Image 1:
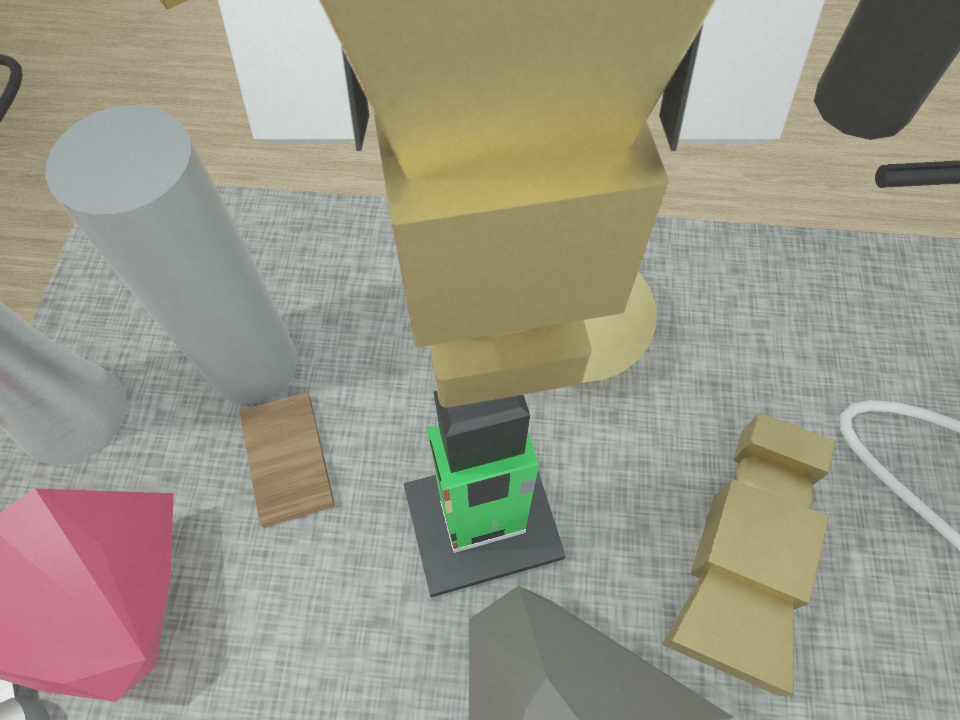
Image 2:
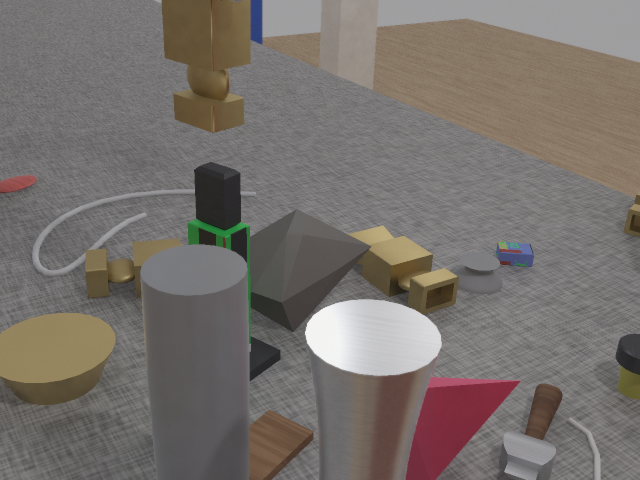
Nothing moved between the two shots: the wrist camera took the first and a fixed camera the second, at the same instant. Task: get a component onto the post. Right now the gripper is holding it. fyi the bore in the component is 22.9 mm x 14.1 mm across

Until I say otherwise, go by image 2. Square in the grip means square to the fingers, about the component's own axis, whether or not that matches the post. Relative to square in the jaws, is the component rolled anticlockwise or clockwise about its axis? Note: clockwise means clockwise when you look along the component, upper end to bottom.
anticlockwise
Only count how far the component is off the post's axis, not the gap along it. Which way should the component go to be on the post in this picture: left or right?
right
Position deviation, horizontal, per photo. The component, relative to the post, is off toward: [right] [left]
Left
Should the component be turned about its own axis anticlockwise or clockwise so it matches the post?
anticlockwise
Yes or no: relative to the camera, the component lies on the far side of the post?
Yes
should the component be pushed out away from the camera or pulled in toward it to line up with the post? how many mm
pulled in toward the camera, 3.5 mm
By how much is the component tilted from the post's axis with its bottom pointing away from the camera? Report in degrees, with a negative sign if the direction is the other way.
0
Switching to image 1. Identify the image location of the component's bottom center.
[502, 350]
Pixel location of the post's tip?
[481, 400]
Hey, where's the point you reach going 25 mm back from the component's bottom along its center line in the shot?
[505, 288]
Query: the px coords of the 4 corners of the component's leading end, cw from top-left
[424, 318], [560, 296], [584, 384], [440, 409]
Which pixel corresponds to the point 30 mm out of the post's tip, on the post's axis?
[480, 342]
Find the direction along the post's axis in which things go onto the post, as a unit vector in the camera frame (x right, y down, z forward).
[0.00, 0.44, 0.90]
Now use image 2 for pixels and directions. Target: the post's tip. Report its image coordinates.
[217, 167]
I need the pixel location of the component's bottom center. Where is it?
[209, 121]
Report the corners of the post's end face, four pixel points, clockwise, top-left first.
[199, 165], [210, 161], [234, 169], [223, 174]
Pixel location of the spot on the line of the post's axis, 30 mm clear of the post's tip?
[215, 112]
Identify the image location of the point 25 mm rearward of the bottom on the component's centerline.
[207, 73]
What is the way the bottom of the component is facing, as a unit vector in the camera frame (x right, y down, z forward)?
[-0.04, 0.89, 0.45]
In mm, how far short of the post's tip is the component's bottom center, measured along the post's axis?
23.9 mm
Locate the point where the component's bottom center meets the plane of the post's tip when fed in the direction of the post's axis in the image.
[210, 165]
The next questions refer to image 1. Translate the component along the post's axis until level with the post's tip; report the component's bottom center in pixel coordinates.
[500, 395]
